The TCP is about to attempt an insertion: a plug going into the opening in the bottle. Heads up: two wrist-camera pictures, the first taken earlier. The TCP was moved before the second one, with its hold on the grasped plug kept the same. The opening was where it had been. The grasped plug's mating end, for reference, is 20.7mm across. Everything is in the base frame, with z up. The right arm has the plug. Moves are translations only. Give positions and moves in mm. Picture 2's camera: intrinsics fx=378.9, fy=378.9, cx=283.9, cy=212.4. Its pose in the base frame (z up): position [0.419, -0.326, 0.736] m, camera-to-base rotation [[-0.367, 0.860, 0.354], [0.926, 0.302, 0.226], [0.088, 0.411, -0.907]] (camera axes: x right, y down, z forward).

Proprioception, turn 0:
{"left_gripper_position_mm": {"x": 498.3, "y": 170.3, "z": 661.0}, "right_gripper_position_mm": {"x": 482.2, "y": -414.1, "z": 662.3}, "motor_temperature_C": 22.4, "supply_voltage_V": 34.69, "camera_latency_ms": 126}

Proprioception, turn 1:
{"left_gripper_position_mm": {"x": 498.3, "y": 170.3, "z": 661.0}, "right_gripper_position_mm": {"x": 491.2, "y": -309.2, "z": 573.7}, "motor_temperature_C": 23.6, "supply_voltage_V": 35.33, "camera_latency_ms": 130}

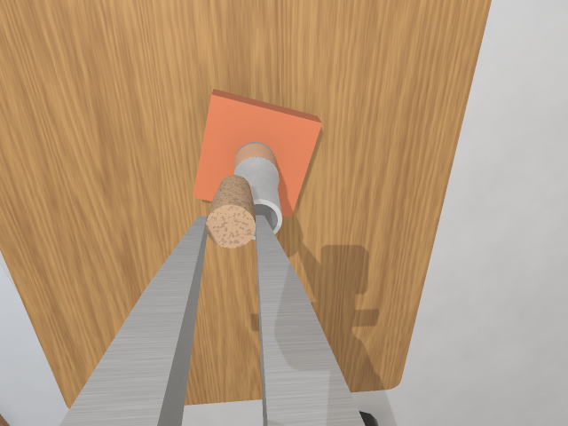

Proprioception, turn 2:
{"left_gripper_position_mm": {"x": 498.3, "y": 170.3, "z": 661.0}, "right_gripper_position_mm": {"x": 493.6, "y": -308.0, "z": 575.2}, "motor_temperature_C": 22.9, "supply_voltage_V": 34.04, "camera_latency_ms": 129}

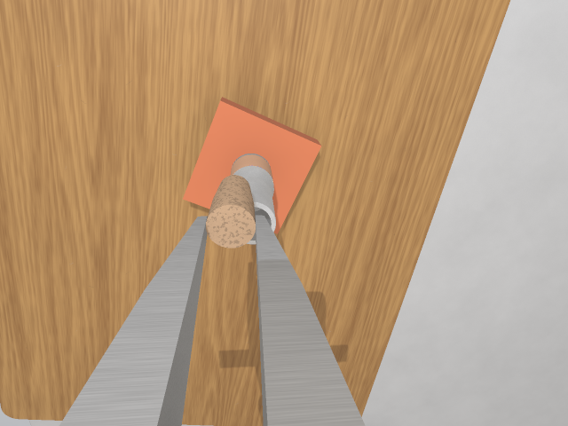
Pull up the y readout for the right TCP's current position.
-308.0 mm

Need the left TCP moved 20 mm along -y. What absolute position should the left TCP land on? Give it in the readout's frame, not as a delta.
{"x": 498.3, "y": 150.3, "z": 661.0}
